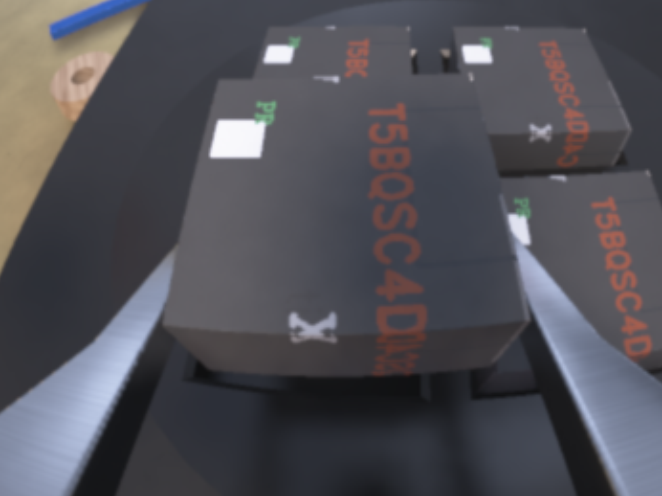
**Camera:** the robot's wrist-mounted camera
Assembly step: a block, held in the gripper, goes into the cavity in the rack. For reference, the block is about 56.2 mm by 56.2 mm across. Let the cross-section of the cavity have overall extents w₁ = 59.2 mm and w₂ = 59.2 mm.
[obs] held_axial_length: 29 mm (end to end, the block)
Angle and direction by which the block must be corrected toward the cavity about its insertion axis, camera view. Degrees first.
4° clockwise
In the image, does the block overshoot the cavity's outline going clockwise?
No.
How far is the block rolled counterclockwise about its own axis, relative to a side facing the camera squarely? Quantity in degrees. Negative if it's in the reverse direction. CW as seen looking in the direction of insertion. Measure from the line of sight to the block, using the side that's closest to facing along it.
-3
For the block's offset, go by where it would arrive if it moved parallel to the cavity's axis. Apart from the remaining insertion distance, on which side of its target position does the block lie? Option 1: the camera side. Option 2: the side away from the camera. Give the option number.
1
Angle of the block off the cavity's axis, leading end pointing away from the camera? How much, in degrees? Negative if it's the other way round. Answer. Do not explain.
1
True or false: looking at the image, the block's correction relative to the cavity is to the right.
False
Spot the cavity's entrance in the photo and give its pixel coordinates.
(313, 288)
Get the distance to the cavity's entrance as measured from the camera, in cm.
13.9 cm
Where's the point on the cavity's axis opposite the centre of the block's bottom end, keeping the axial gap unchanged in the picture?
(300, 240)
